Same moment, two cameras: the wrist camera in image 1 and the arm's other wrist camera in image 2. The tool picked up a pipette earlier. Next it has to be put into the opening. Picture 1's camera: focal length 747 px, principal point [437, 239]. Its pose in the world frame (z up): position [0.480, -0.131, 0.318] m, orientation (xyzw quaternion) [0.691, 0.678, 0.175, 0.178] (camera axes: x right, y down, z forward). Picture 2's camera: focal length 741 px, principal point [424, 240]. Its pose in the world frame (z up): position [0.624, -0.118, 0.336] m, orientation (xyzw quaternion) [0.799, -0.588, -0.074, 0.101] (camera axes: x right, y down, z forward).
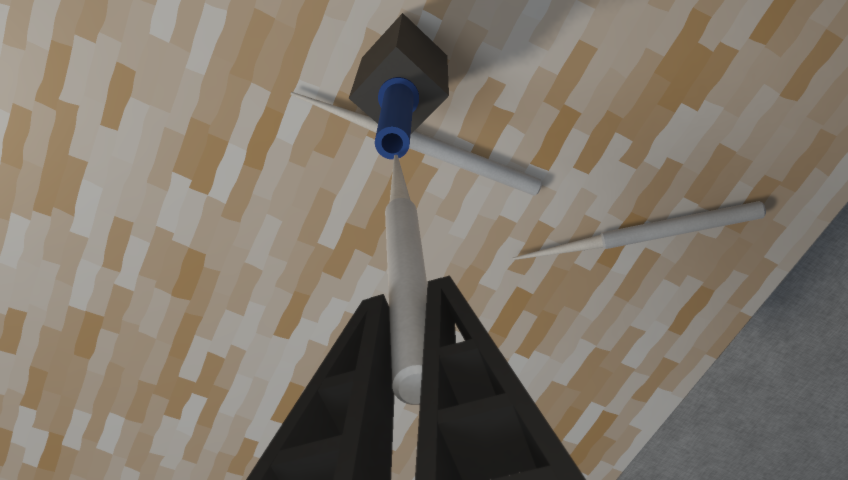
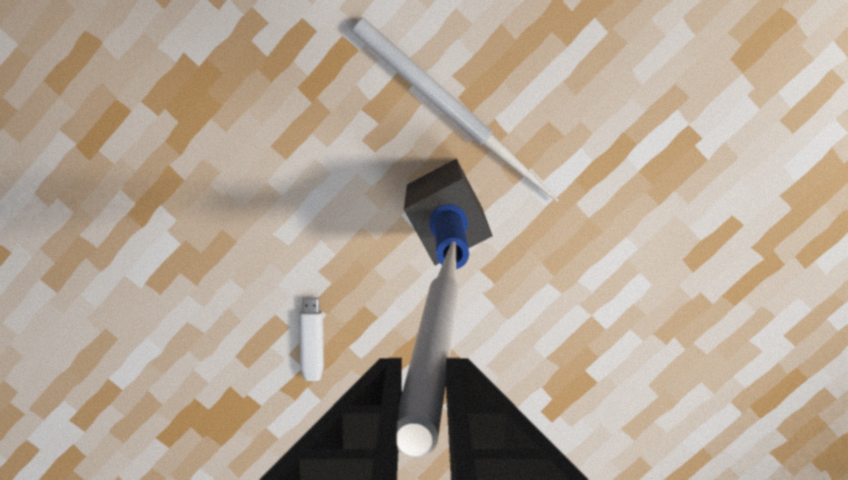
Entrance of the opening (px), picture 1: [392, 143]
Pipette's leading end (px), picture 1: [395, 156]
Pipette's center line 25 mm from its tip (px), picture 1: [398, 185]
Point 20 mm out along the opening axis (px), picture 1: [388, 169]
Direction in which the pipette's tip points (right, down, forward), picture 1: [-0.08, -0.43, 0.90]
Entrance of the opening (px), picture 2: [452, 254]
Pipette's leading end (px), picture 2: [453, 243]
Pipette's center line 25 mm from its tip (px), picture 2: [448, 267]
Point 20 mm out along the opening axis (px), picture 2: [455, 271]
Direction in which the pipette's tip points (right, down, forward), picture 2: [0.10, -0.28, 0.96]
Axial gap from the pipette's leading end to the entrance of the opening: 1.4 mm
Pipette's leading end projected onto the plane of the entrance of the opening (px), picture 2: [453, 242]
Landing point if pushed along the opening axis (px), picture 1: [396, 154]

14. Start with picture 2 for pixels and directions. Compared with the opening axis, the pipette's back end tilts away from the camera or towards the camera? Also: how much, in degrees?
1.1 degrees away

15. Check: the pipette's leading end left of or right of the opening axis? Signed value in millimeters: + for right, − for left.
0.7

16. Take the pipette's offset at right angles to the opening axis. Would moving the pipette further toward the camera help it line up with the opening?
No

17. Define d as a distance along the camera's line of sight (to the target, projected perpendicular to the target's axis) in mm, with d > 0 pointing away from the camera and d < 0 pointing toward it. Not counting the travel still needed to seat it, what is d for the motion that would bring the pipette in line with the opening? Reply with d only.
3.9

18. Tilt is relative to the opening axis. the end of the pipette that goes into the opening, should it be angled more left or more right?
left

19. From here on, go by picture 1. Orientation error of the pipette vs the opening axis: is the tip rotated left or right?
Left
